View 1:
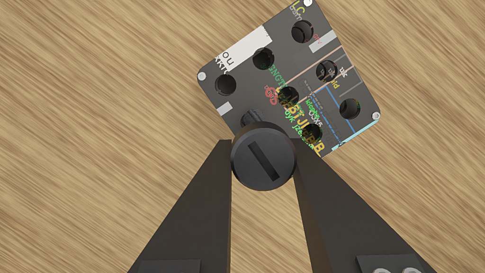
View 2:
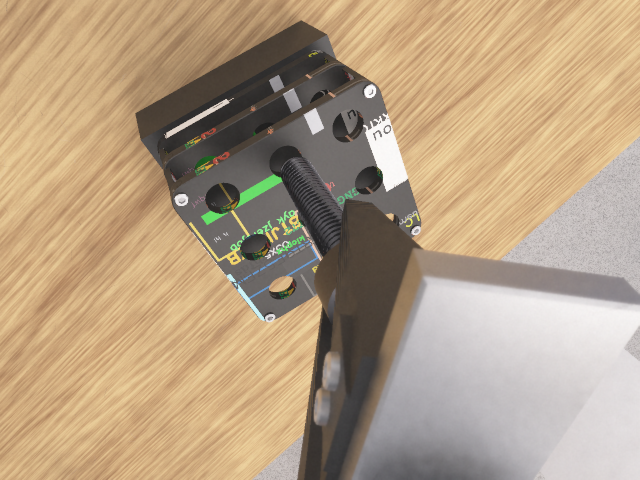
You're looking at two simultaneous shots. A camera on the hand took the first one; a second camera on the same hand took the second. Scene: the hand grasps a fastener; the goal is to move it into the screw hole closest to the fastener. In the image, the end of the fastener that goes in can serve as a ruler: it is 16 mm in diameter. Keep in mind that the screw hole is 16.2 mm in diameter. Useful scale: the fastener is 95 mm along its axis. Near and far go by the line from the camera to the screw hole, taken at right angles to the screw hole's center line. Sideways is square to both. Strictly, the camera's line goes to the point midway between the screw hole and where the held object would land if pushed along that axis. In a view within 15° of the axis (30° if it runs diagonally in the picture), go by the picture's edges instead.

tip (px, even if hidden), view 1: (254, 119)
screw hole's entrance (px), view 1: (251, 122)
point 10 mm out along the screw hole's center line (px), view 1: (251, 124)
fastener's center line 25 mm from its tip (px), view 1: (255, 126)
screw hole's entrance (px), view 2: (286, 162)
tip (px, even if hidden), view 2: (296, 171)
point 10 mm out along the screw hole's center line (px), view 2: (292, 171)
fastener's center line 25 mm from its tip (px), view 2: (311, 196)
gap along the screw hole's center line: 5.9 mm
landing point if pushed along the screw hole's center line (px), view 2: (292, 166)
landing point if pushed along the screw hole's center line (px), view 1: (253, 118)

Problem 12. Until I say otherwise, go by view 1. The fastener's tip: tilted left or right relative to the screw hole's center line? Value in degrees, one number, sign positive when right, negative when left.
0

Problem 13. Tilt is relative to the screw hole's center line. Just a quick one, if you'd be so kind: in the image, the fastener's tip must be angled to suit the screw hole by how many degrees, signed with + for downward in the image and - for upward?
+4°

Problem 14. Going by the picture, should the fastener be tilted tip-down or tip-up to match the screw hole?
tip-down

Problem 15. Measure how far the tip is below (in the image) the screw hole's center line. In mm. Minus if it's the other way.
-3.3

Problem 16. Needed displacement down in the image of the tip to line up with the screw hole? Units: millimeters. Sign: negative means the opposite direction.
3.3
